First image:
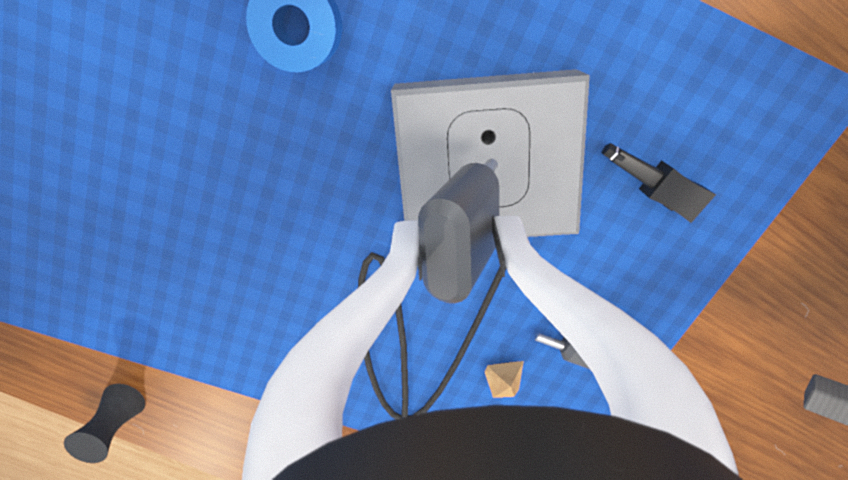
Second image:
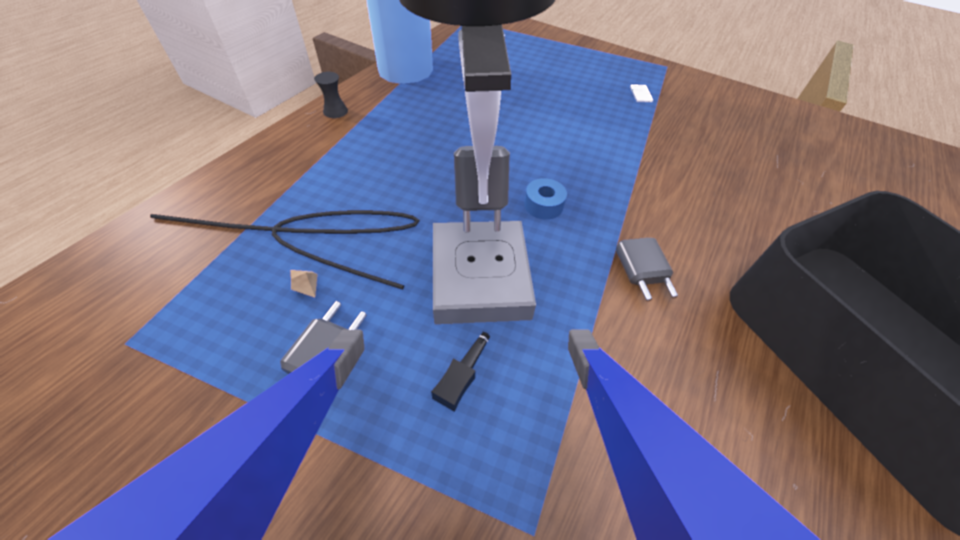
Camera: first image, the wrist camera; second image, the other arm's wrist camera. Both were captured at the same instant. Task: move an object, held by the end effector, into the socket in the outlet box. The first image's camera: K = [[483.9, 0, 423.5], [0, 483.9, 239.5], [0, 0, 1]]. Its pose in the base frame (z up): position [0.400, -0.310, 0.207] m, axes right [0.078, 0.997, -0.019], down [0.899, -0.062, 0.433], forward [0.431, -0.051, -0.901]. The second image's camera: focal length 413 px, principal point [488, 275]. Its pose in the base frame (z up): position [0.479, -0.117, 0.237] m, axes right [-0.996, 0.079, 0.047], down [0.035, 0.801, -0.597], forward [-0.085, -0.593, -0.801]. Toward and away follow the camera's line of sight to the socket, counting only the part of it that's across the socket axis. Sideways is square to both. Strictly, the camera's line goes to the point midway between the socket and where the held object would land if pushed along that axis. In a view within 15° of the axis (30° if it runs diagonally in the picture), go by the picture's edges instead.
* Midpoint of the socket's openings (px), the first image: [488, 161]
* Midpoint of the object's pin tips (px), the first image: [492, 190]
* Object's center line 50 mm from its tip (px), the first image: [443, 256]
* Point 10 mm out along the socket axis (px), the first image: [491, 168]
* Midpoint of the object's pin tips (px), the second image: [482, 230]
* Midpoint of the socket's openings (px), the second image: [485, 258]
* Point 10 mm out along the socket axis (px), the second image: [485, 248]
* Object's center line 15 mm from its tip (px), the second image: [482, 208]
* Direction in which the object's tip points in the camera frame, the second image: [0.00, 0.85, 0.53]
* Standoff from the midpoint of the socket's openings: 25.8 mm
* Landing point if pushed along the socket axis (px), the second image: [480, 257]
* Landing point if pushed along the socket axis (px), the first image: [485, 168]

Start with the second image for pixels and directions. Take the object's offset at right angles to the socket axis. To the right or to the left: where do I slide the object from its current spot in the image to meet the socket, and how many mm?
To the right, 3.1 mm

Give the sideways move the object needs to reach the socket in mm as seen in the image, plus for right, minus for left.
+3.1 mm

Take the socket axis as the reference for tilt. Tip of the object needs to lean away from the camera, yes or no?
Yes

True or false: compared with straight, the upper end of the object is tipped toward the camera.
False

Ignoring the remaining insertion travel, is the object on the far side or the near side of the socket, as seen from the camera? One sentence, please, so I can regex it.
It is on the far side.

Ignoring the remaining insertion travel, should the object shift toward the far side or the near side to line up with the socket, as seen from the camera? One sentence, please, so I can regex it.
It should shift toward the near side.

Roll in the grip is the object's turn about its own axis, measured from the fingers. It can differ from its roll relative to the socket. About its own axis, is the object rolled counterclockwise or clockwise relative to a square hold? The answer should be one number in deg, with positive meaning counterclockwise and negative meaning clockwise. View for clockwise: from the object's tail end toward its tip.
0

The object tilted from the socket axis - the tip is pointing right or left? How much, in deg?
Right, 3°

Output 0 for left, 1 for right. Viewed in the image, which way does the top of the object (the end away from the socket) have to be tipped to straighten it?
1
